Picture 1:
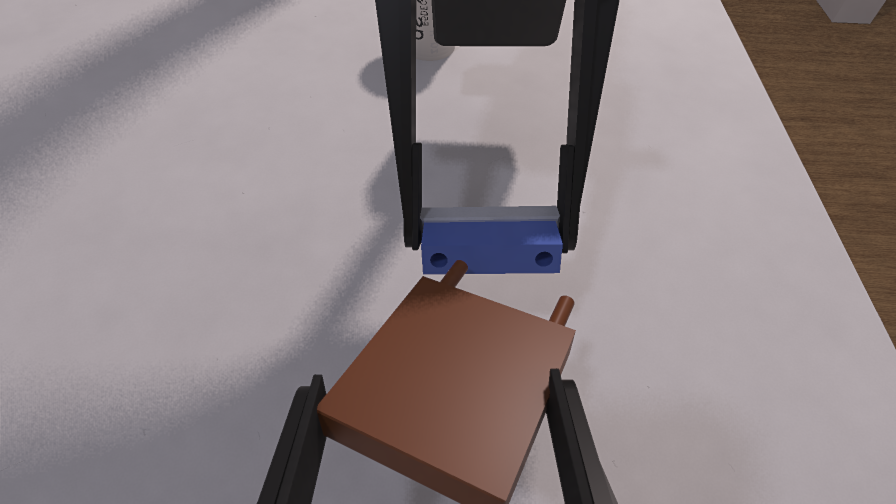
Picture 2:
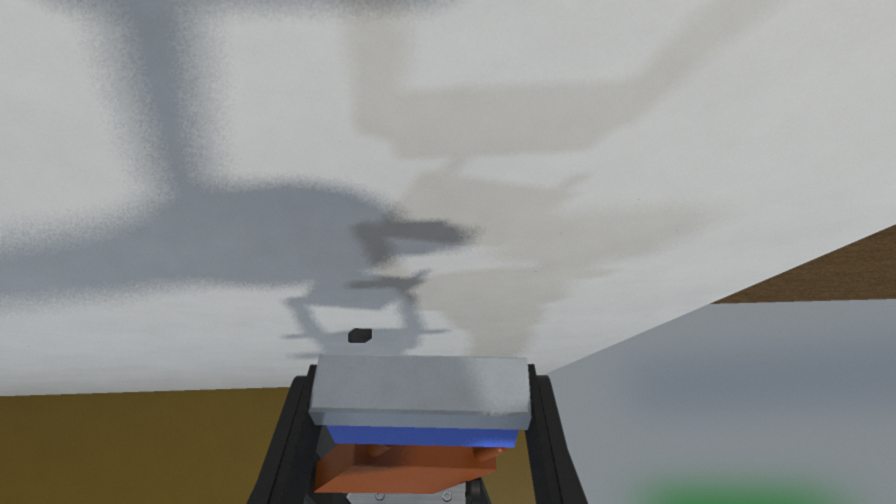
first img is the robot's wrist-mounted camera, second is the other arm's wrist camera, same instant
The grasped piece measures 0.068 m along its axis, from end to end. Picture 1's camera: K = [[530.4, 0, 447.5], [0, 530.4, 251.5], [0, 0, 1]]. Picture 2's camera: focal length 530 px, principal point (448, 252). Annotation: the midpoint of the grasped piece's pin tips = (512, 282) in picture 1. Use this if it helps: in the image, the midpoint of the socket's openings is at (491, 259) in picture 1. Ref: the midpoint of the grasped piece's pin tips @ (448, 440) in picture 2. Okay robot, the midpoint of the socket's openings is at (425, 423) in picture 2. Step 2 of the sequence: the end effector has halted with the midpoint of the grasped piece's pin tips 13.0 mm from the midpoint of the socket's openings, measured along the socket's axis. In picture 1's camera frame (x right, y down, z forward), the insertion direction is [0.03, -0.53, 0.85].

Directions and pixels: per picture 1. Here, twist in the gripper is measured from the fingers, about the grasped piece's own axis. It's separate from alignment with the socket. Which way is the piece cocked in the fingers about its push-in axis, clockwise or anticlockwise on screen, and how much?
clockwise, 4°
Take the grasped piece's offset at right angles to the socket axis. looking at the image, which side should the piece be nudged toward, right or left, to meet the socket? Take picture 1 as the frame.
left
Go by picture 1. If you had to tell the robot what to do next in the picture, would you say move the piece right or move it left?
I'd say move it left.
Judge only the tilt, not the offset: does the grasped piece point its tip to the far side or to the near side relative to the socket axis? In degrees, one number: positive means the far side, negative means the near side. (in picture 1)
-2
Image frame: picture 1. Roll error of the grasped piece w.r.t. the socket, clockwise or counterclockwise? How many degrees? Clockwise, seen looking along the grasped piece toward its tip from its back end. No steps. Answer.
clockwise, 5 degrees
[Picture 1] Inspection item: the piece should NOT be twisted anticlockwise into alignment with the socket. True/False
False
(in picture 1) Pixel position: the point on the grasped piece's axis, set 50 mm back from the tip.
(440, 402)
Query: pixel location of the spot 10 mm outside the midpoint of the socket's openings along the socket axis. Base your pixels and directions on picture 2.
(426, 436)
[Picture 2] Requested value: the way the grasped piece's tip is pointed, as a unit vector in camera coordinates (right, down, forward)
[0.41, -0.49, -0.77]
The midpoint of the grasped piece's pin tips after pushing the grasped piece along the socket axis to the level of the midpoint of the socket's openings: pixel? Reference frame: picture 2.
(448, 423)
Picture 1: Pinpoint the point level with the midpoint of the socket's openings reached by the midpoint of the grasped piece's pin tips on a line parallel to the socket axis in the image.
(509, 259)
